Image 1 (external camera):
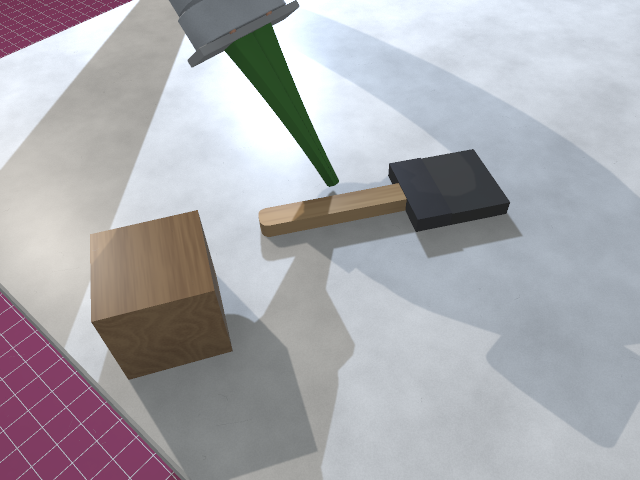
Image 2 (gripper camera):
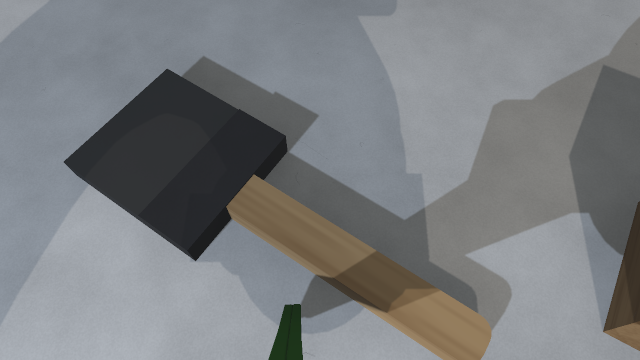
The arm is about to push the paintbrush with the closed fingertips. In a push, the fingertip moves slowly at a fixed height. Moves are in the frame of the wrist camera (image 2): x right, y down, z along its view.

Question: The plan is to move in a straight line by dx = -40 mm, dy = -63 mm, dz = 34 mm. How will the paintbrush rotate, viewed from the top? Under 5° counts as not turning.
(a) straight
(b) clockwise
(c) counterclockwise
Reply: a
